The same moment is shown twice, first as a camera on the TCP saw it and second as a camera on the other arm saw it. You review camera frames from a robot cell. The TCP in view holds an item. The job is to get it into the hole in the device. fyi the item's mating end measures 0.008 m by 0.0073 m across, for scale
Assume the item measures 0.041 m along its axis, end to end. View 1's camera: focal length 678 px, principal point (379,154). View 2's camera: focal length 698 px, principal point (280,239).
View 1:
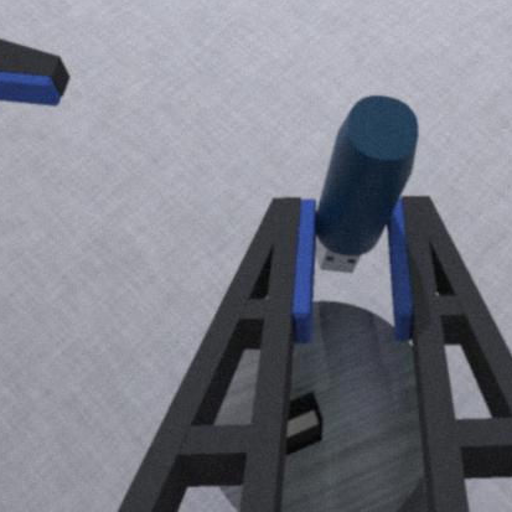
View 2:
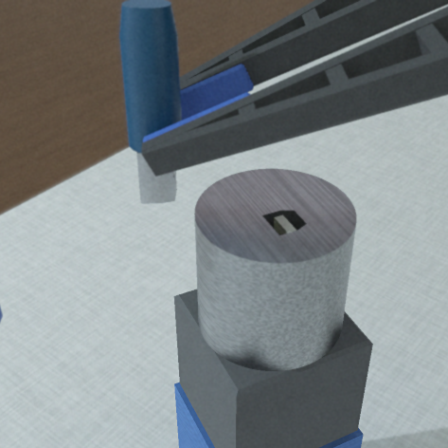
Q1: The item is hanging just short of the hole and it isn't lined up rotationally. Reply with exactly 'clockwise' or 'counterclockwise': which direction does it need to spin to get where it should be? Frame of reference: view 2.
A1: counterclockwise

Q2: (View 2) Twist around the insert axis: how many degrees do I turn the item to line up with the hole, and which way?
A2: 25°, counterclockwise

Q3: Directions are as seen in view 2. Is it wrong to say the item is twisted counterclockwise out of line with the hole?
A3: Yes

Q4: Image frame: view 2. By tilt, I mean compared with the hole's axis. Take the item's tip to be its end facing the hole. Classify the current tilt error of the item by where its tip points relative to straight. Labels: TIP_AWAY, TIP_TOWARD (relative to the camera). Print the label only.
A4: TIP_TOWARD

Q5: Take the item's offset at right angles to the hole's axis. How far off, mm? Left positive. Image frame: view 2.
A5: 27.9 mm

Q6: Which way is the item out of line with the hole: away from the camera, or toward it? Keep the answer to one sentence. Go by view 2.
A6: It is out of line away from the camera.

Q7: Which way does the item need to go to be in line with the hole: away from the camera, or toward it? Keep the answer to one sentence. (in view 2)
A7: It needs to go toward the camera.

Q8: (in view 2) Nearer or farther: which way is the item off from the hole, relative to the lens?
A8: Farther
